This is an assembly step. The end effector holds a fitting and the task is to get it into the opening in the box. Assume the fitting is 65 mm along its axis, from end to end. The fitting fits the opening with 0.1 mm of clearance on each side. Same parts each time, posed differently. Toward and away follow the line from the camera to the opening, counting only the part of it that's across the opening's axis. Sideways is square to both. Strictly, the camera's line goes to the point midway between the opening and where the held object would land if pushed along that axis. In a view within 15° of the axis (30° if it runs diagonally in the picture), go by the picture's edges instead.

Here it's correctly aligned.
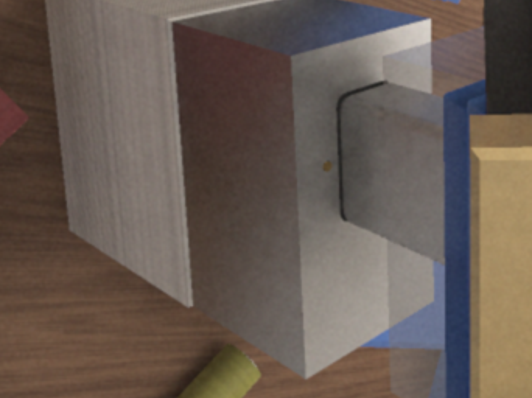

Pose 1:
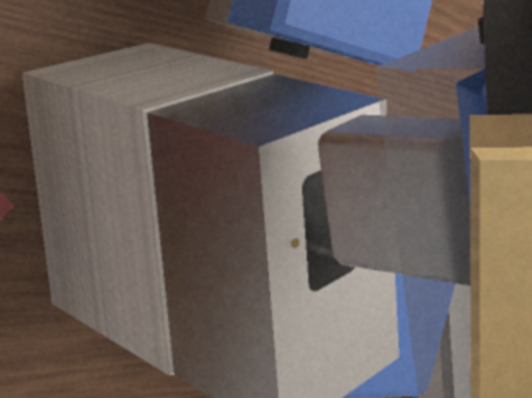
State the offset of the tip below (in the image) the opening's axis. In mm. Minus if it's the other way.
-8.0
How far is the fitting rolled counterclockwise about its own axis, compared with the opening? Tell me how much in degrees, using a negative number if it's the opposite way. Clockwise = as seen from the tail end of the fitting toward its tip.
0
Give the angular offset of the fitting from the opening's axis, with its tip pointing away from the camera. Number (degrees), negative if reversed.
-3
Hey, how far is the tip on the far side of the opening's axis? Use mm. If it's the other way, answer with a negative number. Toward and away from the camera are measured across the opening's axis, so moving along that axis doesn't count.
-17.3
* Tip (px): (348, 187)
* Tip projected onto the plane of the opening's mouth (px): (289, 168)
